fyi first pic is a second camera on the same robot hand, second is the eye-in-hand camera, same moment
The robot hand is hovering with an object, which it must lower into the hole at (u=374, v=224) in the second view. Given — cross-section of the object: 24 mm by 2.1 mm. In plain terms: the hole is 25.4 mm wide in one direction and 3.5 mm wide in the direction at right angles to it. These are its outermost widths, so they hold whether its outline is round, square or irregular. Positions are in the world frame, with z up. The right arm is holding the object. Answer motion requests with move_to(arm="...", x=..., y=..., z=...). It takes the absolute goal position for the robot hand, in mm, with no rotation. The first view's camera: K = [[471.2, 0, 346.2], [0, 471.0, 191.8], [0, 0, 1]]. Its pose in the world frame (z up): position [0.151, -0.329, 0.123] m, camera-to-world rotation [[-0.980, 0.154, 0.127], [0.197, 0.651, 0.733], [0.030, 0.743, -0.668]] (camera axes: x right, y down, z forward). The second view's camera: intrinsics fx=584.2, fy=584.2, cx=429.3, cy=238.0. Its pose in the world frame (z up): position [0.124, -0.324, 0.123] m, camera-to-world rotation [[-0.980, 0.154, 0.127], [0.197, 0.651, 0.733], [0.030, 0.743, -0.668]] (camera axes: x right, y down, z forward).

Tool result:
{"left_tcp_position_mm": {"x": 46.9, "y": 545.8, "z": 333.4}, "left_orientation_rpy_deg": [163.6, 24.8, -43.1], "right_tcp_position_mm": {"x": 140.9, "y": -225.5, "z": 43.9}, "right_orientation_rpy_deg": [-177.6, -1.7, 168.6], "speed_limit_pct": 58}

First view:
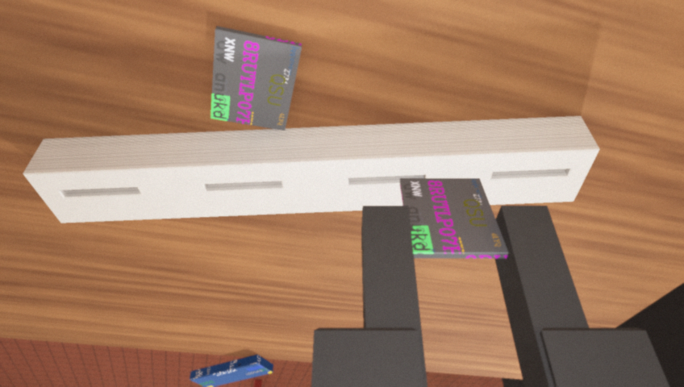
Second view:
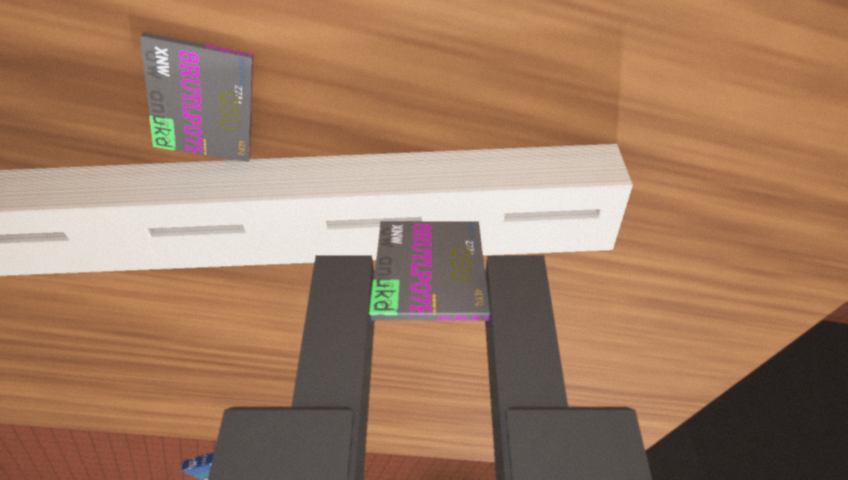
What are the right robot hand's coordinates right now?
{"x": 140.9, "y": -225.5, "z": 43.9}
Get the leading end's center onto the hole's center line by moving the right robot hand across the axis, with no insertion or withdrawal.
move_to(arm="right", x=156.9, y=-219.5, z=43.9)
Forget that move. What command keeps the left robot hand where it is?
move_to(arm="left", x=46.9, y=545.8, z=333.4)
